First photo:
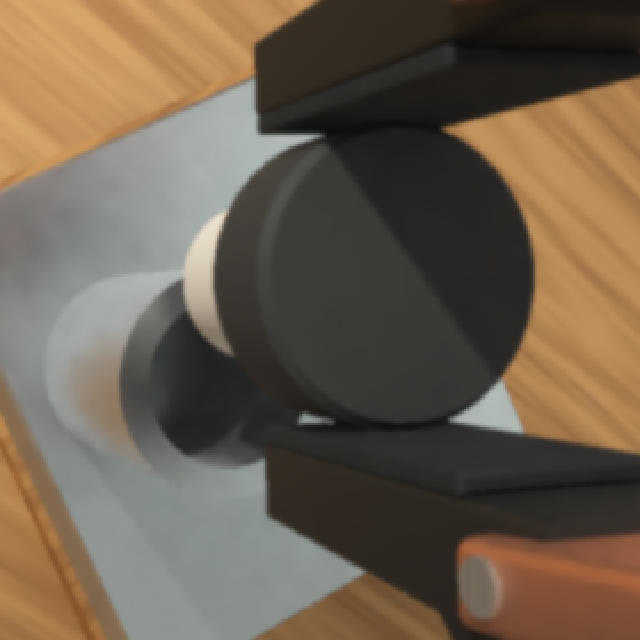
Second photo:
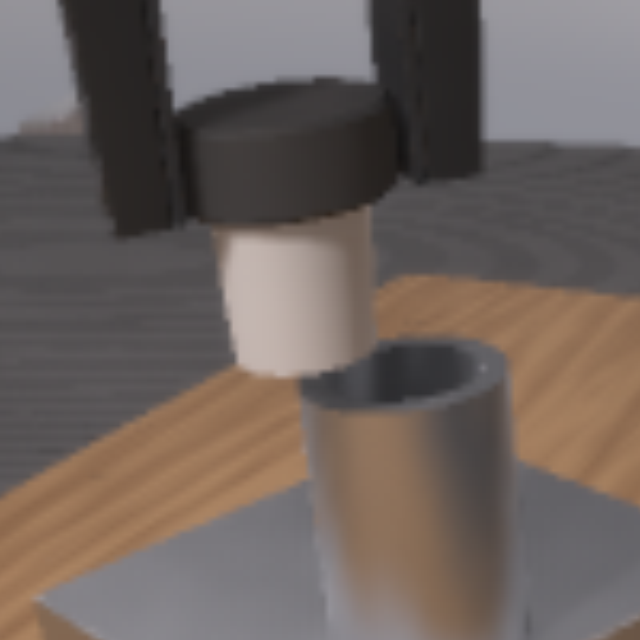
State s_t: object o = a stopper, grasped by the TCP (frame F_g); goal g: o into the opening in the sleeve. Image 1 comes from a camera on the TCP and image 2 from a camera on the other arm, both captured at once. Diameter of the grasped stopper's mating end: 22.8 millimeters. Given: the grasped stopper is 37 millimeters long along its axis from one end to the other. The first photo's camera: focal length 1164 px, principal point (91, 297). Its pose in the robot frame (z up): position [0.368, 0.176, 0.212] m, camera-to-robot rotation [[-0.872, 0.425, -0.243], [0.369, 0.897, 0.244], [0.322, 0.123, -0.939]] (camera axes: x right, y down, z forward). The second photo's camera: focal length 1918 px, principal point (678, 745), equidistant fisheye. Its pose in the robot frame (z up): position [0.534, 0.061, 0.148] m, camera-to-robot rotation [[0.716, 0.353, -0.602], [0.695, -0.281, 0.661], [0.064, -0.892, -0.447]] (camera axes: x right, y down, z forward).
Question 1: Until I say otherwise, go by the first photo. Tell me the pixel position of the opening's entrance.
(230, 382)
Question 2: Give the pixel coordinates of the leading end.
(257, 282)
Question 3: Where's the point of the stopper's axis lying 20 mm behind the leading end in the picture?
(326, 278)
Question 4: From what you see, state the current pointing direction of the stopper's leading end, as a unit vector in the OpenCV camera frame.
[-0.27, 0.01, 0.96]
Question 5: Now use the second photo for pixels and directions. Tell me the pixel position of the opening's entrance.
(402, 372)
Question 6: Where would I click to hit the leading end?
(306, 350)
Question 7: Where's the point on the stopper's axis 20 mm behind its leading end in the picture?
(291, 220)
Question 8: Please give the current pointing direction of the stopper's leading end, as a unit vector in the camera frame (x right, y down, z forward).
[0.04, 0.84, 0.54]
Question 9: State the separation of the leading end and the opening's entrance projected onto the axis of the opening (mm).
5.7
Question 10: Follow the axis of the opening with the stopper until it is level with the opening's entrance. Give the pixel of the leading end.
(311, 385)
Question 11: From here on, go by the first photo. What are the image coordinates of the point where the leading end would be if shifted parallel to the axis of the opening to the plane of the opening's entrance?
(240, 282)
